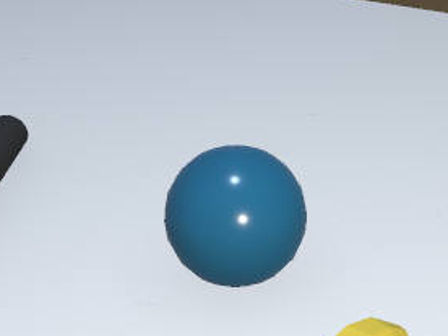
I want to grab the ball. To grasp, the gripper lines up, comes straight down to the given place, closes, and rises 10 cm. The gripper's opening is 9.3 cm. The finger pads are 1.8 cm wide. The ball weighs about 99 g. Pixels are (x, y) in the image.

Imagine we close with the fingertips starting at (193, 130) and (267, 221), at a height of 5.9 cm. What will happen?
It slips out of the fingers as they lift.
